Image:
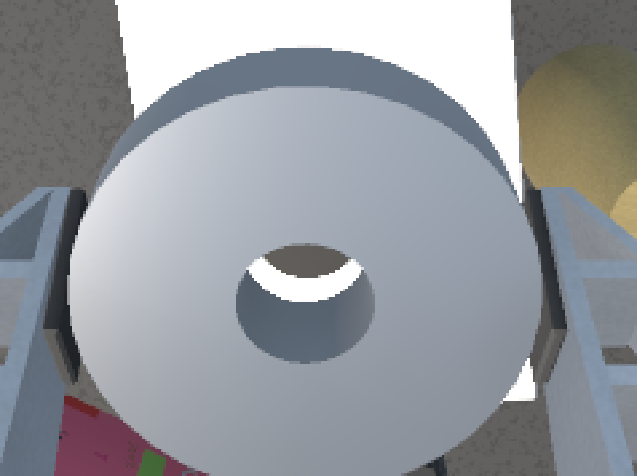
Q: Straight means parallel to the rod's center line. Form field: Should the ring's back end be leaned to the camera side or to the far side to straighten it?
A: The back end should be leaned 5° to the camera side.
